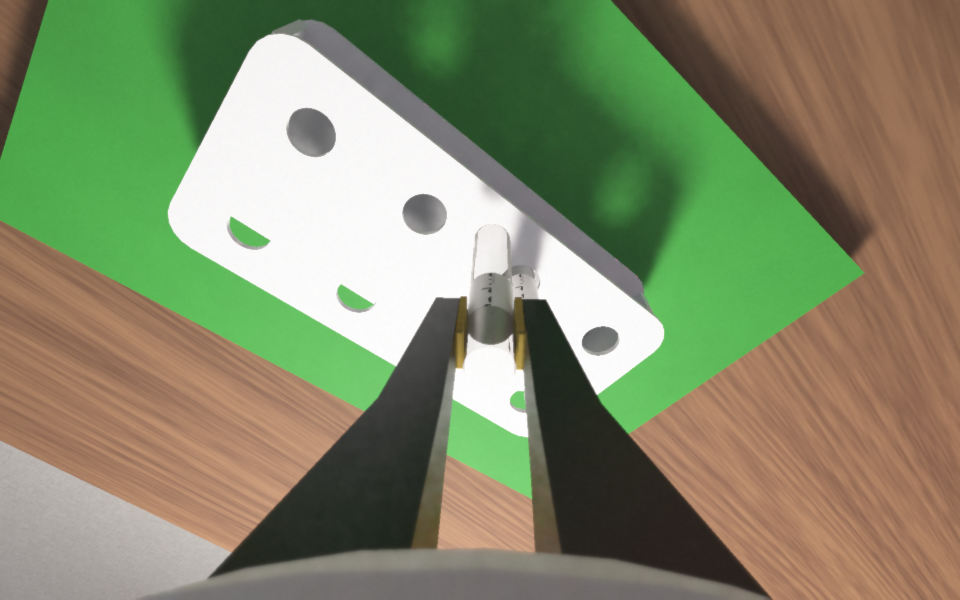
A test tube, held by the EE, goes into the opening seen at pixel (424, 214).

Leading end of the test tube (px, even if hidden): [492, 239]
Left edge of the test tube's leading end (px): [475, 237]
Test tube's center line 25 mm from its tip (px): [491, 283]
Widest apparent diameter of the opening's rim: 45 px
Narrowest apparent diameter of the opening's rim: 41 px
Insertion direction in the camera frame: [0.00, -0.57, 0.82]
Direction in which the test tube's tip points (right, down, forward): [0.04, -0.54, 0.84]
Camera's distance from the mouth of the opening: 15.6 cm
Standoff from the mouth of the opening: 0.76 cm
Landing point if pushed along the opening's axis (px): [491, 227]

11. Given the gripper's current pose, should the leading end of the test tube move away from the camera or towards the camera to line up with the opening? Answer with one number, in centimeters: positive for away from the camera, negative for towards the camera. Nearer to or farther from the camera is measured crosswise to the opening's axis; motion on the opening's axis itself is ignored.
-0.24

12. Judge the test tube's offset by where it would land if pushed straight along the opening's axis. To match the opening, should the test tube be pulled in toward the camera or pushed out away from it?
Pulled in

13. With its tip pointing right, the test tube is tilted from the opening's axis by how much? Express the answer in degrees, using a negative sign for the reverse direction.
2.0

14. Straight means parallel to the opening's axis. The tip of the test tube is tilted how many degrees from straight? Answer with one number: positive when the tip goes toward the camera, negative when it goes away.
-1.9°
